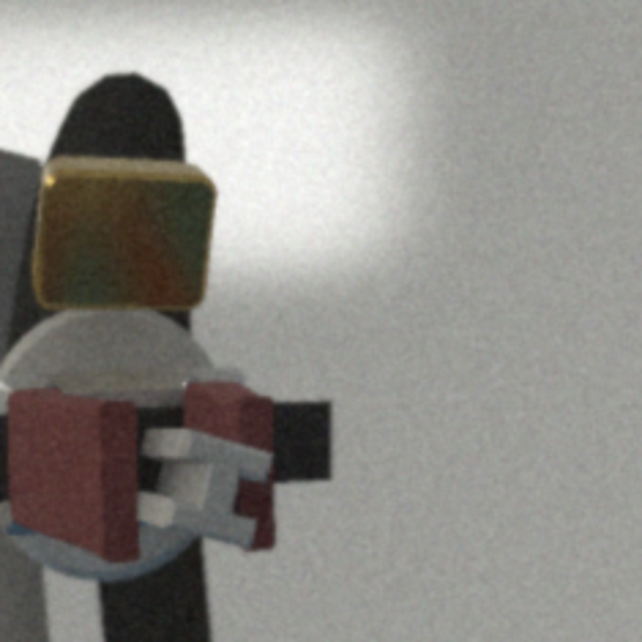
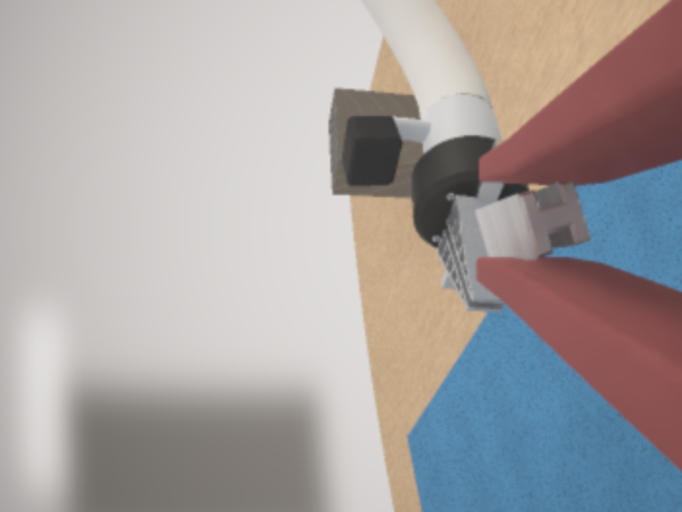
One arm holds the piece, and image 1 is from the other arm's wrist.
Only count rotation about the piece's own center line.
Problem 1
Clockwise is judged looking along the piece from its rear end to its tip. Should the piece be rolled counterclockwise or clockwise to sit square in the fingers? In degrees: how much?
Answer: Clockwise, 17.2°
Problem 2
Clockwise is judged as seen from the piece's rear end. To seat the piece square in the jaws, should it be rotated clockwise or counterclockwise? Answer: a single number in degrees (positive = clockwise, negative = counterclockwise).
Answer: 17.2
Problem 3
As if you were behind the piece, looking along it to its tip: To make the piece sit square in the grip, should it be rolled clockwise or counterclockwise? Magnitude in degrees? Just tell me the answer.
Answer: Clockwise, 17.2°
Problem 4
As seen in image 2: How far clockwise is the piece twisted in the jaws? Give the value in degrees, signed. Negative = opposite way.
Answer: -17.2
